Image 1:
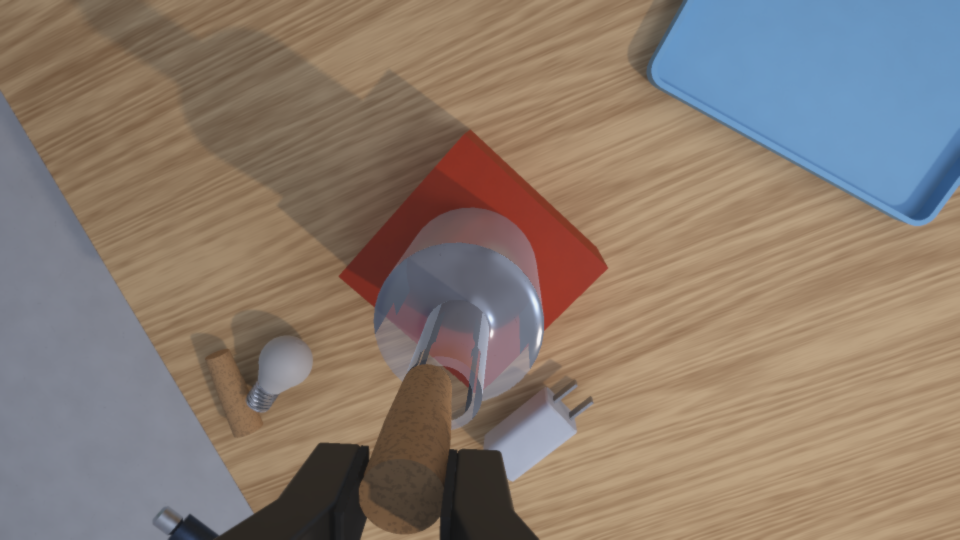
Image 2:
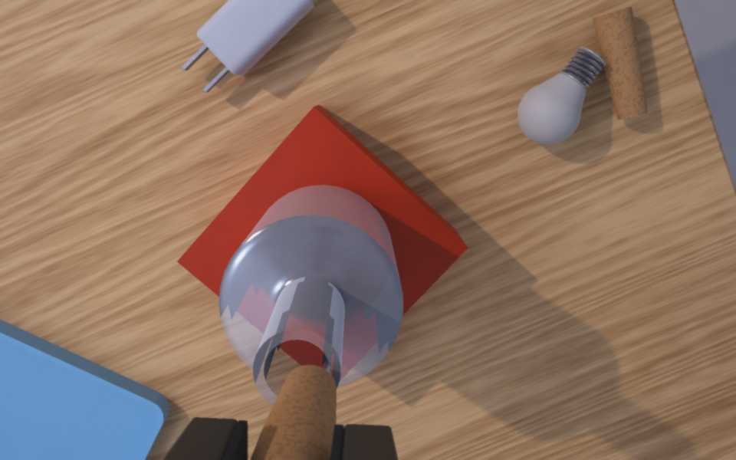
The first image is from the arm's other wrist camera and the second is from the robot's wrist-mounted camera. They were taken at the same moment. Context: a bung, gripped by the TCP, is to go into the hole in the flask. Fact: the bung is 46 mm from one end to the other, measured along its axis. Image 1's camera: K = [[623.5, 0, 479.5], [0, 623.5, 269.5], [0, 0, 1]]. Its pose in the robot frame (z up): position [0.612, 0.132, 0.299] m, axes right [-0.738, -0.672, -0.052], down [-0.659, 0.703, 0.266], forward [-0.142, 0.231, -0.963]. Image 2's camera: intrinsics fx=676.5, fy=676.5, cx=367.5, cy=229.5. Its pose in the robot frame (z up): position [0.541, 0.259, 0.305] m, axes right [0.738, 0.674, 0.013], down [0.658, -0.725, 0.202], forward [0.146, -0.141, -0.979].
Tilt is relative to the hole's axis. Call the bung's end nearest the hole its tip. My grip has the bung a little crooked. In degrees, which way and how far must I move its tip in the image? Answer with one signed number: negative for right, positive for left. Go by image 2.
1.8°

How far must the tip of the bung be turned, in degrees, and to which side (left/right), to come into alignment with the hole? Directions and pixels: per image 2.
1.8 degrees, left

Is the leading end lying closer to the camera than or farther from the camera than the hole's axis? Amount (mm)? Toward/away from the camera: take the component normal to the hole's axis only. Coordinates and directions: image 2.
2.7 mm farther

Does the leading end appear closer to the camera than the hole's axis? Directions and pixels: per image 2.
no

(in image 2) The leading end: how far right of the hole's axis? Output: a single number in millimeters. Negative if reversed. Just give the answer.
+4.0

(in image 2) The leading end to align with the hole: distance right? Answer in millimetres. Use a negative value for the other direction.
-4.0
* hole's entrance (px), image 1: x=441, y=394
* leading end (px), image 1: x=427, y=387
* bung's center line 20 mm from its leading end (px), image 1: x=418, y=426
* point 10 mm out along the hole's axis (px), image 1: x=437, y=412
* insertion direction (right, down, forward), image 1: [0.05, -0.27, 0.96]
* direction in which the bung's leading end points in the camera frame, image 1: [0.02, -0.27, 0.96]
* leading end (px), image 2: x=310, y=389
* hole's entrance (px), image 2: x=296, y=371
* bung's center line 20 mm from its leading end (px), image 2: x=300, y=430
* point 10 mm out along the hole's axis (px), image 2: x=293, y=388
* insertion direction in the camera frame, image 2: [-0.01, -0.20, 0.98]
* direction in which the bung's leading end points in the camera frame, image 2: [0.02, -0.20, 0.98]
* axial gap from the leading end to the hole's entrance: 3.0 mm
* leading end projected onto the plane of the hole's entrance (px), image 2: x=311, y=384
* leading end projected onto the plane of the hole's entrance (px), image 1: x=428, y=381

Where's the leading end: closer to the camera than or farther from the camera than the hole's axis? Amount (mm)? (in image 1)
2.5 mm closer
